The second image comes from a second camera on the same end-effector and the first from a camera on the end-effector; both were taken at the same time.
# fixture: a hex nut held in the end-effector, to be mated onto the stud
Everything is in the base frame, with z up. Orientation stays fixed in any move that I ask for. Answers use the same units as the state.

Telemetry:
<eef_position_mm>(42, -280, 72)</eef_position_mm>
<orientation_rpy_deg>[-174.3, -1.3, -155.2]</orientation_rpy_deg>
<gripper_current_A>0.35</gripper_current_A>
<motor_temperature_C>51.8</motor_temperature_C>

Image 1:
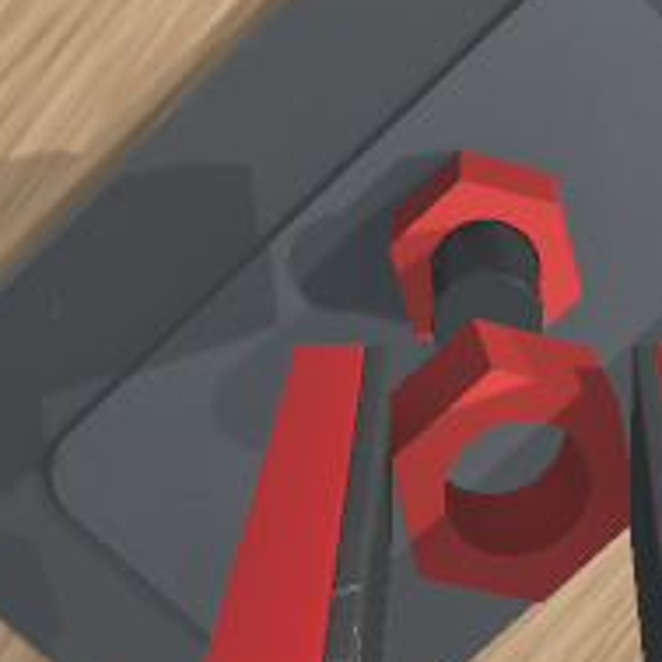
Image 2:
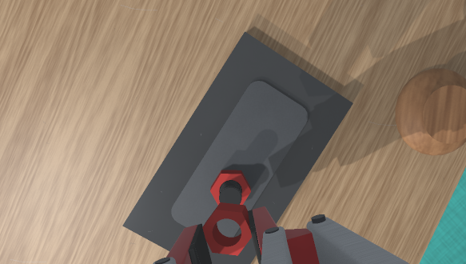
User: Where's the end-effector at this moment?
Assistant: (42, -280, 72)
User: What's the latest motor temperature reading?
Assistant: 51.8 C
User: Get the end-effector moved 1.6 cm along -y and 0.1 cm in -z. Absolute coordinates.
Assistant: (42, -296, 71)
